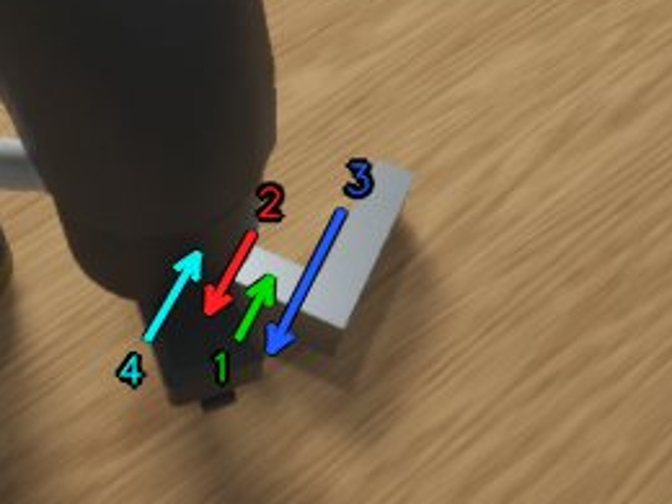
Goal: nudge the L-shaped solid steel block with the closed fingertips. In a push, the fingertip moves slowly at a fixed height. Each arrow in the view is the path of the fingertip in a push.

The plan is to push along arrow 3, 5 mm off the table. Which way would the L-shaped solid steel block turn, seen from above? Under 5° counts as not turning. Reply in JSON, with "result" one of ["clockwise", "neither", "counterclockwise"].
{"result": "neither"}
